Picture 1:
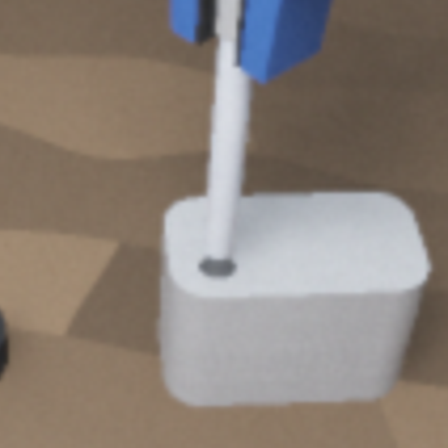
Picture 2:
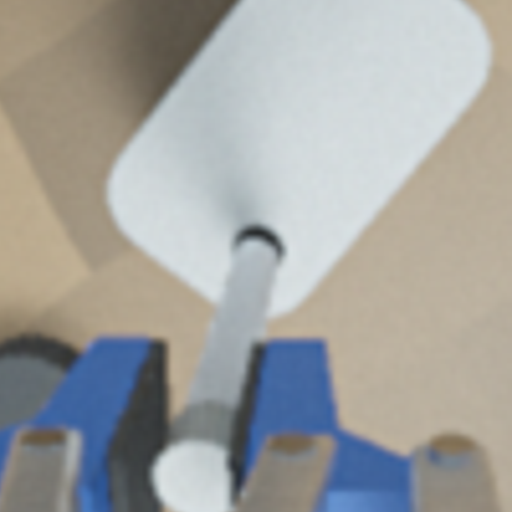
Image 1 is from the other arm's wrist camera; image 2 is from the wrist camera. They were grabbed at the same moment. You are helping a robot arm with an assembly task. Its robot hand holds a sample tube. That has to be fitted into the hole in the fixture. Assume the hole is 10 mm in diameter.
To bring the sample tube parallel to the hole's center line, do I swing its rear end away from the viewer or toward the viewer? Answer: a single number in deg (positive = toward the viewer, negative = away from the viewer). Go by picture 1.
-0.1
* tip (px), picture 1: (219, 250)
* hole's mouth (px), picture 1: (217, 266)
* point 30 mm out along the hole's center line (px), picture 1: (226, 178)
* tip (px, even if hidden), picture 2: (255, 261)
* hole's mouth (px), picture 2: (258, 250)
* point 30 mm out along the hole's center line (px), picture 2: (243, 311)
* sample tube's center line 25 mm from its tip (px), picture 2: (241, 314)
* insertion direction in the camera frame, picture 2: [0.00, -0.24, 0.97]
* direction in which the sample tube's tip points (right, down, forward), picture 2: [0.00, -0.25, 0.97]
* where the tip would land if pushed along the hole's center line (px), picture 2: (258, 250)
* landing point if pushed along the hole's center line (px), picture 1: (217, 266)
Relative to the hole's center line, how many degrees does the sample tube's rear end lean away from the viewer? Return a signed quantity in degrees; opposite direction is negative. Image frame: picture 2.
0.4
